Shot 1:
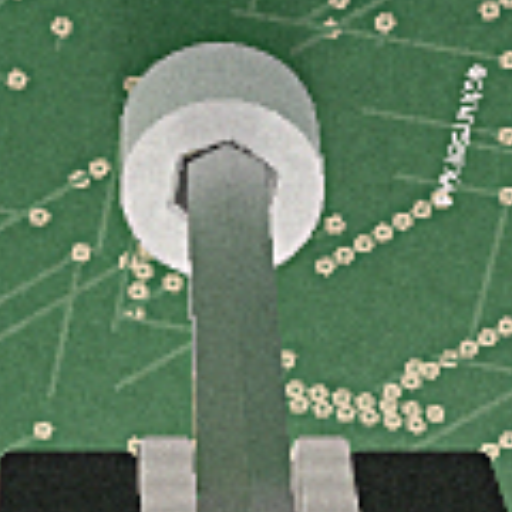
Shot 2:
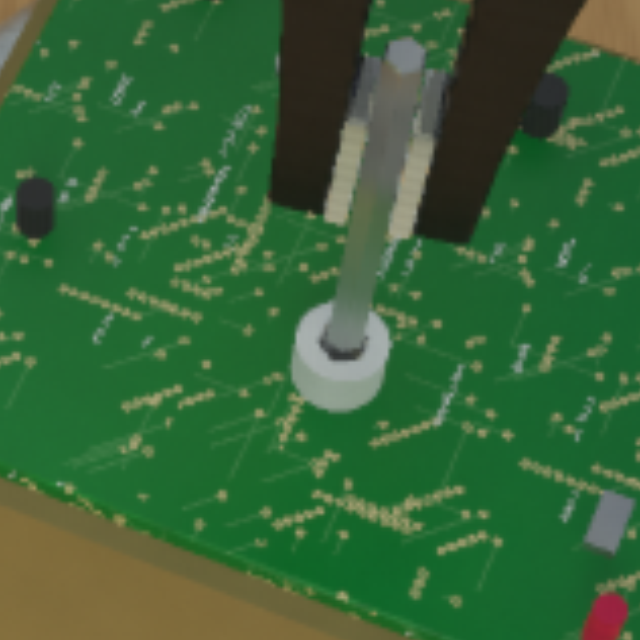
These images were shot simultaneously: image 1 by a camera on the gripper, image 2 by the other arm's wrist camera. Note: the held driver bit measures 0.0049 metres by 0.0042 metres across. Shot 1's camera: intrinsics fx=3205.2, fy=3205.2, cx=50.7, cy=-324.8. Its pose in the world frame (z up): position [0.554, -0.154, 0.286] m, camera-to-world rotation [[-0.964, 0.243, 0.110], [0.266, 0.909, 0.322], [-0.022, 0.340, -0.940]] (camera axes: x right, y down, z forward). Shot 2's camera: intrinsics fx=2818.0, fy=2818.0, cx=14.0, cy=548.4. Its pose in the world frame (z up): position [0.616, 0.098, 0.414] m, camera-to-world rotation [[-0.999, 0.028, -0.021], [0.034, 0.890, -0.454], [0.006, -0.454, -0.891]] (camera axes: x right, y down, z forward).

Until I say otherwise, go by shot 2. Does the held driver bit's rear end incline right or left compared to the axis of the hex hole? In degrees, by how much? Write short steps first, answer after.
Tip at (345,335)
50 mm back along its center line: (400,77)
If it were straight, that would be at (400,77)
The difference has a component of 0.0 px right
At about 9.97 px/mm, that's 0.0 / 9.97 = 0.0 mm
Its rear end leans asin(0.0 / 50) = 0° that way
Final answer: 0 degrees
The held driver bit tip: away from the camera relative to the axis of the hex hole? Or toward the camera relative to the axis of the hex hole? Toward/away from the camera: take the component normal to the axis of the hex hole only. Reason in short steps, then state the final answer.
Shot 2: tip at (345,335), hex hole at (343,341)
Shot 1: tip at (225,181), hex hole at (222,190)
Let g be the gap along the axis, d the offset away from shot 2's camera, and s the offset to the right in shot 2
s ≈ 0.2 mm
In shot 2 it looks 0.6 mm out along the axis: 0.53 g + 0.85 d = 0.6
In shot 1 it looks -0.5 mm out along the axis: 0.49 g - 0.87 d + 0.06 s = -0.5
Solving: g = 0.1 mm, d = 0.6 mm
Final answer: Away
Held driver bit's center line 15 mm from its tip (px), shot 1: (234,329)
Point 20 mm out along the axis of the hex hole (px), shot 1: (234,394)
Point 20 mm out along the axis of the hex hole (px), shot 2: (363,246)
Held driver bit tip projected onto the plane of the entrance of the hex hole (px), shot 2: (345,336)
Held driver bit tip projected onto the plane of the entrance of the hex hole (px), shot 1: (225,179)
